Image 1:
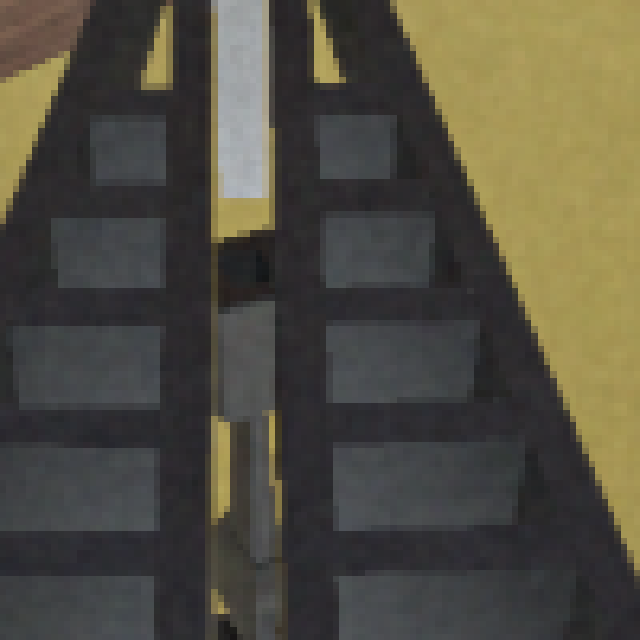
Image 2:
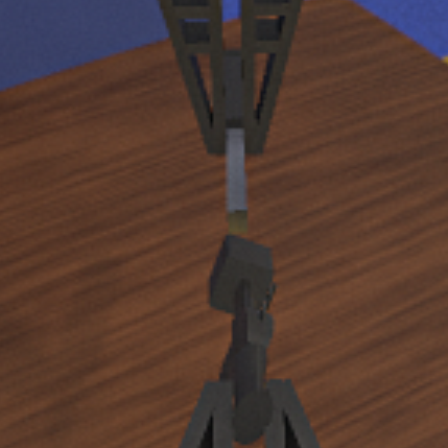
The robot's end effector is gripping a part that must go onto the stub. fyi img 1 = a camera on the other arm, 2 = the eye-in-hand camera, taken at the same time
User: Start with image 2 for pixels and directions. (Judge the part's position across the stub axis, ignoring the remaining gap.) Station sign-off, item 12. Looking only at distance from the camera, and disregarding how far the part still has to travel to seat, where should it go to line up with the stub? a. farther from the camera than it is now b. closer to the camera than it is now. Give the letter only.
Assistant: b
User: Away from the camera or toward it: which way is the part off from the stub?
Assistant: away
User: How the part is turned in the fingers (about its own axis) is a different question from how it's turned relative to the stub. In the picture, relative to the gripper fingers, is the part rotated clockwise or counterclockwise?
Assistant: It's rotated clockwise.
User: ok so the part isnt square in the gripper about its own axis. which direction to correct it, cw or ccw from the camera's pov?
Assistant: ccw
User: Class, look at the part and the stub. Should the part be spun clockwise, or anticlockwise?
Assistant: anticlockwise
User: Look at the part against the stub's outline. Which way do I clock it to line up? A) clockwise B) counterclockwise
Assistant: B
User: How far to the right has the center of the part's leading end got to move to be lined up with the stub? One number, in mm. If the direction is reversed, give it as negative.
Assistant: -0.1
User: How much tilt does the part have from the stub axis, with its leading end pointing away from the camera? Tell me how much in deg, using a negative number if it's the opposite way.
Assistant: 9.1
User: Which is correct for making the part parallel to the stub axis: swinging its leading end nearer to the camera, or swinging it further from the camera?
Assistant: Nearer
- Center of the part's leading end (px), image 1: [245, 267]
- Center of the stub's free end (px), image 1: [242, 177]
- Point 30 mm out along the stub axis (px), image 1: [245, 423]
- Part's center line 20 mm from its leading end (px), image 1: [251, 446]
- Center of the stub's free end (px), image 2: [237, 222]
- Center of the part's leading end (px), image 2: [239, 264]
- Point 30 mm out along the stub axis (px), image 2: [239, 303]
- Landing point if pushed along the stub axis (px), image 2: [238, 232]
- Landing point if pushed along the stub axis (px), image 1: [244, 159]
